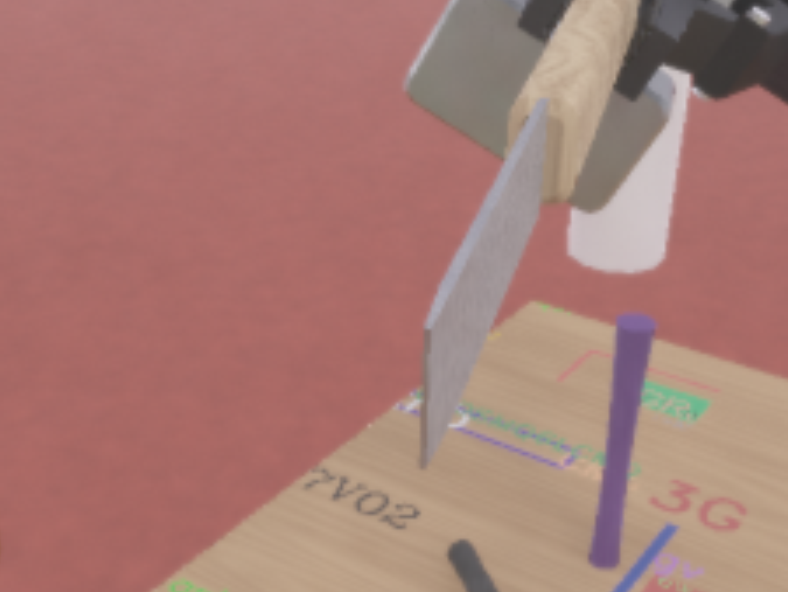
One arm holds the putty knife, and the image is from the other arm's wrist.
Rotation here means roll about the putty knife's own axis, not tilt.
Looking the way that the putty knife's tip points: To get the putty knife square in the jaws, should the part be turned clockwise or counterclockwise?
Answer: Counterclockwise
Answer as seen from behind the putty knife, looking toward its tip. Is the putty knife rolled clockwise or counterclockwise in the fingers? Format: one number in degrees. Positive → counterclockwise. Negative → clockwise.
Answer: -28
